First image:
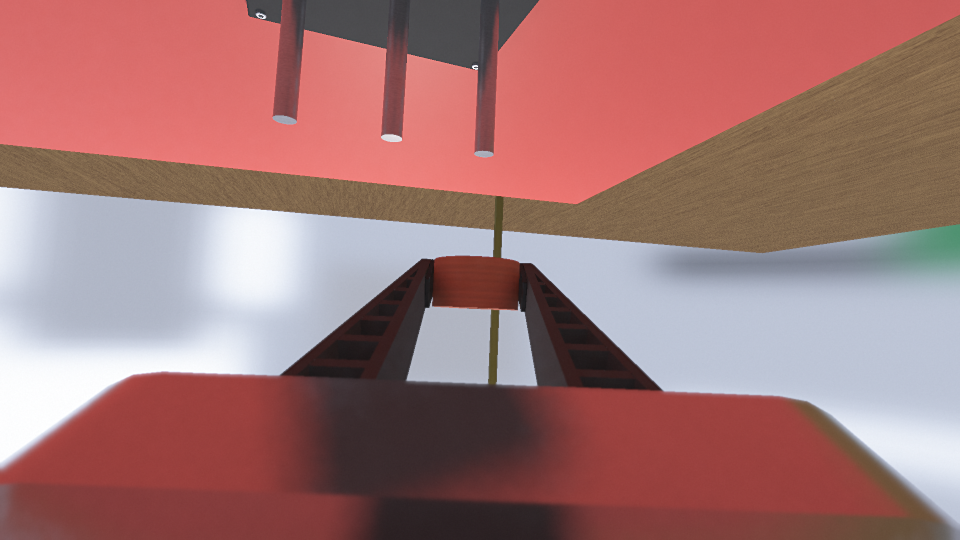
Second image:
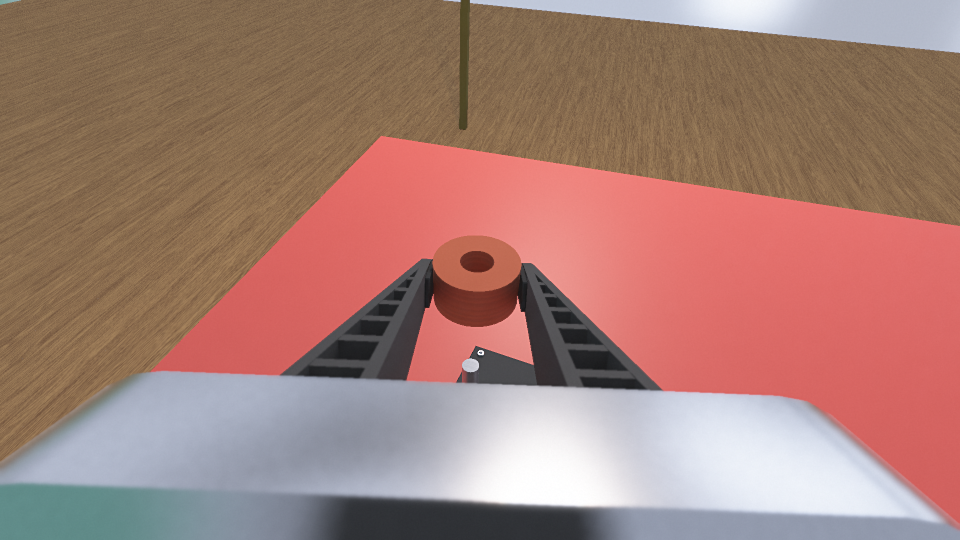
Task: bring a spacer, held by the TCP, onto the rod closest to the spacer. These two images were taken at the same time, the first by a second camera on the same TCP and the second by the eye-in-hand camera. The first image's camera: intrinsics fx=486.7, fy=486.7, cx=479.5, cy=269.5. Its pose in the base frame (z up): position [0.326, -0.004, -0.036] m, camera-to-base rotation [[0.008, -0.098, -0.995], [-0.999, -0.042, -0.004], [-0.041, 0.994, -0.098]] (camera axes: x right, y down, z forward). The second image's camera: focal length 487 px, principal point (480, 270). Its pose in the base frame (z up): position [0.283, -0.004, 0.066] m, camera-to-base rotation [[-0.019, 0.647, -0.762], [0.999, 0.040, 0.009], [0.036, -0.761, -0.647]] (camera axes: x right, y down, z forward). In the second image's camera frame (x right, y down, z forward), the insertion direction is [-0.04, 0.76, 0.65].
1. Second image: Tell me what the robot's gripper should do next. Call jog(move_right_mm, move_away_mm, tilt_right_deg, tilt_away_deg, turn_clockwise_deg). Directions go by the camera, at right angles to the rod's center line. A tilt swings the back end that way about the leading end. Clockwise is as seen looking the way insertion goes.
jog(-0.8, 0.1, 0, 0, 0)

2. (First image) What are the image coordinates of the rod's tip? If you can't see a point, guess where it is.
(483, 154)

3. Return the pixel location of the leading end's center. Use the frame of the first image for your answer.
(477, 261)

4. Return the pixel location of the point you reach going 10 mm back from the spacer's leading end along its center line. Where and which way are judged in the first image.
(475, 289)

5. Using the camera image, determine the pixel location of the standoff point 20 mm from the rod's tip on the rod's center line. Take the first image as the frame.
(481, 208)

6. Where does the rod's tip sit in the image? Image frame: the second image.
(470, 365)

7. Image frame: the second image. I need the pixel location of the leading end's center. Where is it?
(475, 297)

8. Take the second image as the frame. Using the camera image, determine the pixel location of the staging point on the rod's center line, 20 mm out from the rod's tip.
(471, 332)

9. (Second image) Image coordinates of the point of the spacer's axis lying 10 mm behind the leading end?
(476, 276)

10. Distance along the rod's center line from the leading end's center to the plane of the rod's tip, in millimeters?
39.0 mm

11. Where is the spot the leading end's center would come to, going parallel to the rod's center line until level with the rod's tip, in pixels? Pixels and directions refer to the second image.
(472, 365)

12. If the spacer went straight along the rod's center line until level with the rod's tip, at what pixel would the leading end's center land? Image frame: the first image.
(481, 153)

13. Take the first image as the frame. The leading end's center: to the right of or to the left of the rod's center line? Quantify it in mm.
0.8 mm left

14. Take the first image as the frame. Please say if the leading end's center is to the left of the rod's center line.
Yes
